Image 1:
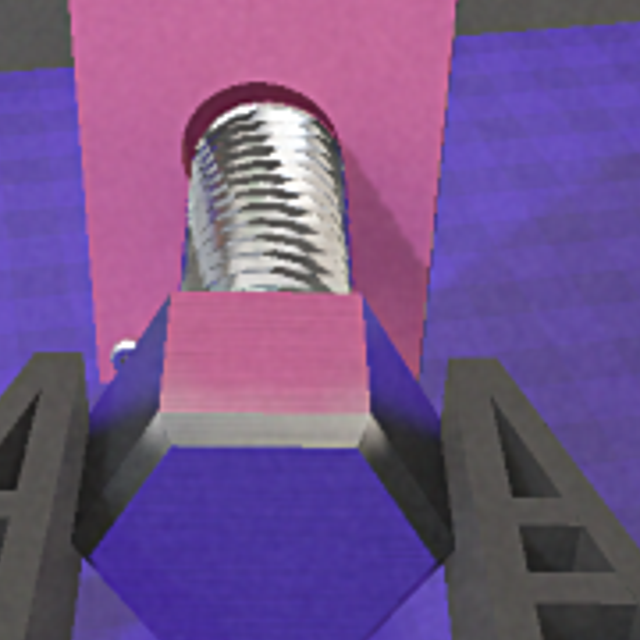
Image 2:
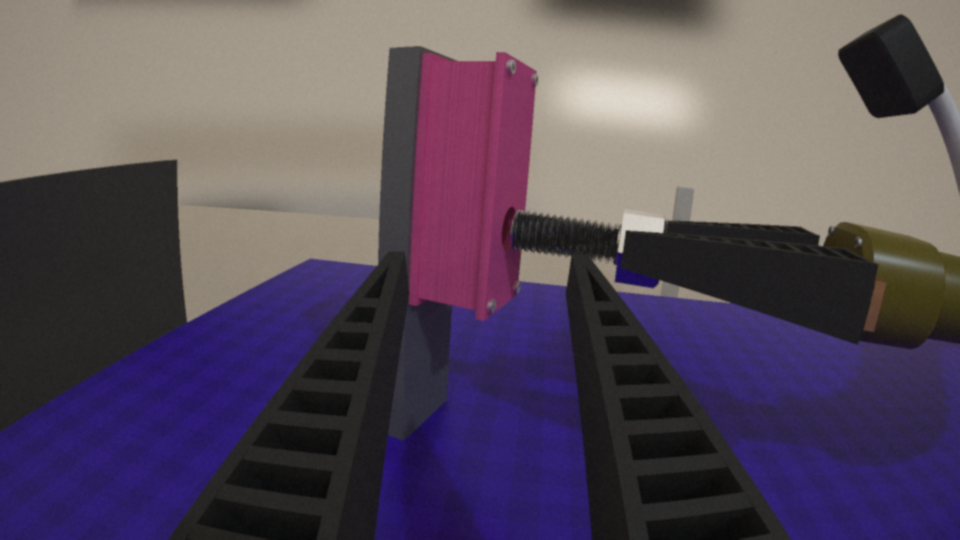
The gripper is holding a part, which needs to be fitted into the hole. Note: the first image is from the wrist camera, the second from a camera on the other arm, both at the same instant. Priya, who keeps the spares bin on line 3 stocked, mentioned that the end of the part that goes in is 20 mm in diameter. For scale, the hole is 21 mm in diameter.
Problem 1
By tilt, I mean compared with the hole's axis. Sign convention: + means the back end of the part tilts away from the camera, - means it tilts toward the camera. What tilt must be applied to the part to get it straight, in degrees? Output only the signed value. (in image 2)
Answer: -4
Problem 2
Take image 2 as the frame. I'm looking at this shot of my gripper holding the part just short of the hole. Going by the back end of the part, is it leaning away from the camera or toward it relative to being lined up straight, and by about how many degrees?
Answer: Away from the camera, 4°
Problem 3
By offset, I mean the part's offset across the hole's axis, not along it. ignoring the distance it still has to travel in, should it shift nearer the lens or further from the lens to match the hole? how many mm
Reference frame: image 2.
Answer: nearer the lens, 1.2 mm
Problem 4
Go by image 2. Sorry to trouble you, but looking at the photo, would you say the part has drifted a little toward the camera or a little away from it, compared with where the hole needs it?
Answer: away
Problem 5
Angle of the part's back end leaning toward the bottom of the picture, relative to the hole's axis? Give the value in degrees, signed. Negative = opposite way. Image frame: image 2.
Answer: -1
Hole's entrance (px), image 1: (260, 156)
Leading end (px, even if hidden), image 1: (268, 167)
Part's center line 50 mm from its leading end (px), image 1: (264, 416)
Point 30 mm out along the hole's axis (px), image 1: (240, 287)
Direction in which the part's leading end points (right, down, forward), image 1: [0.02, -0.64, 0.77]
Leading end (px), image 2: (514, 229)
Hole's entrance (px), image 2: (509, 228)
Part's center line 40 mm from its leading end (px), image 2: (598, 241)
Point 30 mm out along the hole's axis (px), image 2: (571, 237)
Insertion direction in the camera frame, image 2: [-0.92, -0.17, 0.36]
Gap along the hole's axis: 2.3 mm
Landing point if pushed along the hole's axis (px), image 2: (510, 228)
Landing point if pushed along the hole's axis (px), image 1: (269, 158)
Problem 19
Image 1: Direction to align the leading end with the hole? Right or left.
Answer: Left
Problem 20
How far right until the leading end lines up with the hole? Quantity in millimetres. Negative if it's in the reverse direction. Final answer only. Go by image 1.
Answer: -1.2
